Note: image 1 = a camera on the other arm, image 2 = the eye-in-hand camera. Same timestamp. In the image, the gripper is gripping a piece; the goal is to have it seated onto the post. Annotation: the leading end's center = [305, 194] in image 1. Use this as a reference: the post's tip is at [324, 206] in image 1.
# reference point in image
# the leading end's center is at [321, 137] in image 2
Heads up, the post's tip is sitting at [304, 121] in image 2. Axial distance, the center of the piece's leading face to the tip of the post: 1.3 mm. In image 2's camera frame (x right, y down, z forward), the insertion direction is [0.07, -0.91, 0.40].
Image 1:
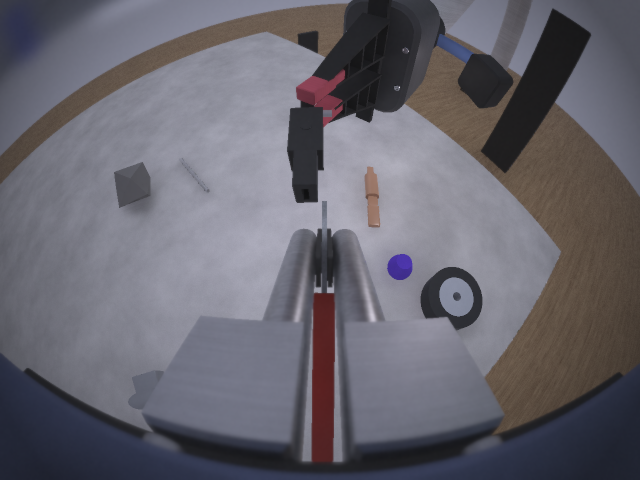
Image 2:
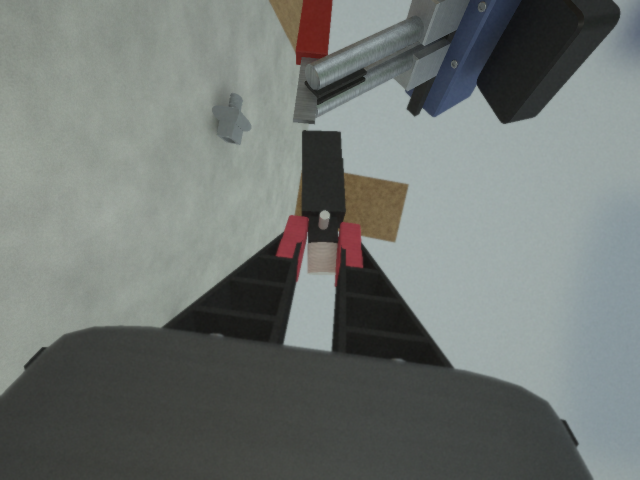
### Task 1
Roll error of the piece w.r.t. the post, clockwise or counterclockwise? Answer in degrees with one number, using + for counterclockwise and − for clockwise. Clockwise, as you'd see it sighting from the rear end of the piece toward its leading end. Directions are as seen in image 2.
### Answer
0

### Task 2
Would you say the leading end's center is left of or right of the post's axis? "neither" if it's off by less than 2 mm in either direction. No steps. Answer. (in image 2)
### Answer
right

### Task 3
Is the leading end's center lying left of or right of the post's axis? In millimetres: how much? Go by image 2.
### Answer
right, 9.2 mm

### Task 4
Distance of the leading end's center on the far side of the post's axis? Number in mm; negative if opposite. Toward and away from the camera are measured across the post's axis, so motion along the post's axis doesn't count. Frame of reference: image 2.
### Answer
+8.3

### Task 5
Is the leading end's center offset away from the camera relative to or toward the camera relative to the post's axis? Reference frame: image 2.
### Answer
away

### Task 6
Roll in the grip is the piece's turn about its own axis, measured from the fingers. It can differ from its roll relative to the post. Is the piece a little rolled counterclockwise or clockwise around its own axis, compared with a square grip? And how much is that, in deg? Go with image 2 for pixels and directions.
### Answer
clockwise, 1°
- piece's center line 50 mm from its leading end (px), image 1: [307, 114]
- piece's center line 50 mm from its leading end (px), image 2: [322, 227]
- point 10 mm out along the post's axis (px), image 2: [302, 137]
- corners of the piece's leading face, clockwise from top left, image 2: [302, 129], [341, 130], [338, 145], [302, 144]
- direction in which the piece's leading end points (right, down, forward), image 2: [-0.01, -0.92, 0.39]
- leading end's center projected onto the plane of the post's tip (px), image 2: [321, 135]
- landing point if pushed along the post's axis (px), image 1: [305, 197]

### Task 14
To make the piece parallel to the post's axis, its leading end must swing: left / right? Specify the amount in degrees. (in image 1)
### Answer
left, 1°

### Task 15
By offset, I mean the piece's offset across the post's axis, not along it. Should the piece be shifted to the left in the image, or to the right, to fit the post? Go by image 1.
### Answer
It should be shifted to the right.
